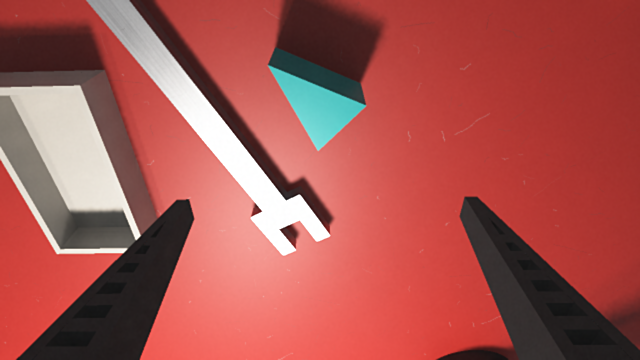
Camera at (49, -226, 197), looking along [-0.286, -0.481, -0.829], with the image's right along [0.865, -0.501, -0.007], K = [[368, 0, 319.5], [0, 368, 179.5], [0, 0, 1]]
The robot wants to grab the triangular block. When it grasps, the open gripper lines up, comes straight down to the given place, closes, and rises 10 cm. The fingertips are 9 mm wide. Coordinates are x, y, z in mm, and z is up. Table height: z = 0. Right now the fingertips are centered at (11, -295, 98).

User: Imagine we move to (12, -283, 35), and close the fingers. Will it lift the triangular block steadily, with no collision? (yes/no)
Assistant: no

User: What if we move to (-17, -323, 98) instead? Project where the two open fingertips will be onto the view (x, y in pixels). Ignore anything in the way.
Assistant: (185, 283) and (415, 282)

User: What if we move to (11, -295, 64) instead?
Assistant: (216, 158) and (436, 156)

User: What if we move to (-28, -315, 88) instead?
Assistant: (161, 262) and (379, 260)
